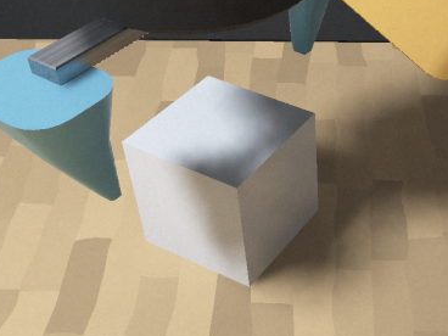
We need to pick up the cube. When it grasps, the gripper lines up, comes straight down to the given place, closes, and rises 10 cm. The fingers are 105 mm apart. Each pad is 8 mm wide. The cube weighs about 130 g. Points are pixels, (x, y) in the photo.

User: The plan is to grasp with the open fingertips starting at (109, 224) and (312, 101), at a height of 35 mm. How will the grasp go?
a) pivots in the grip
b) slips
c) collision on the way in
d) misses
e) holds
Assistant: e
